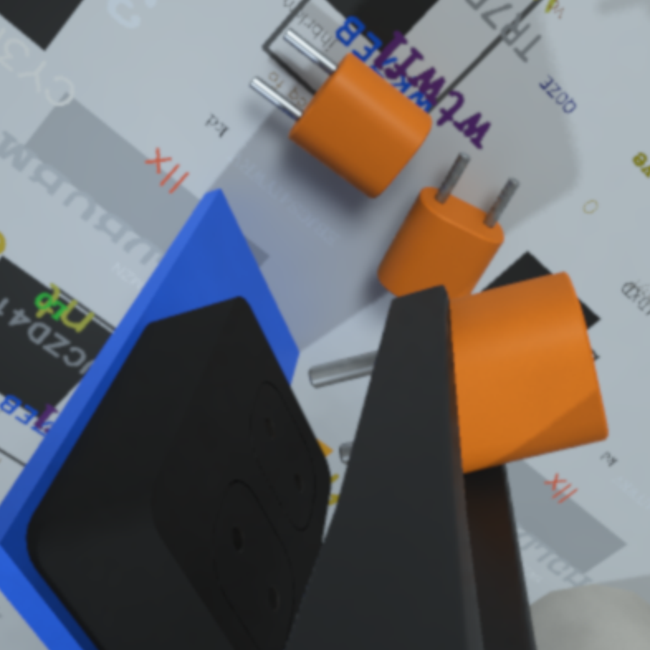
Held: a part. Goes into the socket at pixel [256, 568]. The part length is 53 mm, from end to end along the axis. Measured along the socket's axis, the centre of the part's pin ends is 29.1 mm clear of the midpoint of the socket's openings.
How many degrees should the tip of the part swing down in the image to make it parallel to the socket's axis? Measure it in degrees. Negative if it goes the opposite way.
1
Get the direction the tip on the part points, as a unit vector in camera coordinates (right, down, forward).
[-0.97, 0.24, 0.08]
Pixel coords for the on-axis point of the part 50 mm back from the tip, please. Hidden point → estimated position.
(573, 358)
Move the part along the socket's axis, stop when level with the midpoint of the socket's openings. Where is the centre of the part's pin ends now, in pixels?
(193, 453)
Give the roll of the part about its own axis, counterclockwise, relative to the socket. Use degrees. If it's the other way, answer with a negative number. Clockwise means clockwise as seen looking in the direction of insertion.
-2
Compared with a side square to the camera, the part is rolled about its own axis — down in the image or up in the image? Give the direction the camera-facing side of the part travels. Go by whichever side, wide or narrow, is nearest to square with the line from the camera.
down
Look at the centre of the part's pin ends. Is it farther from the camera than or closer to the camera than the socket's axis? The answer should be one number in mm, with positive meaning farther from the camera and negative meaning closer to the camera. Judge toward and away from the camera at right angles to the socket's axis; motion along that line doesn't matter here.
-19
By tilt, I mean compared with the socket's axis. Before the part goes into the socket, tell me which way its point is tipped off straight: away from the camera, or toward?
Toward
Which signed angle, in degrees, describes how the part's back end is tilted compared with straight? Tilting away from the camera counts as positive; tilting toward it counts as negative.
+4°
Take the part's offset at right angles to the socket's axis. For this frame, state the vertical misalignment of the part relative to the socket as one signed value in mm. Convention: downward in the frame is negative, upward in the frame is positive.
+26 mm
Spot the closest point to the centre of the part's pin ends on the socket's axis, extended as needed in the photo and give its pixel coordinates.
(381, 537)
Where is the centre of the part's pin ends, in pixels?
(326, 417)
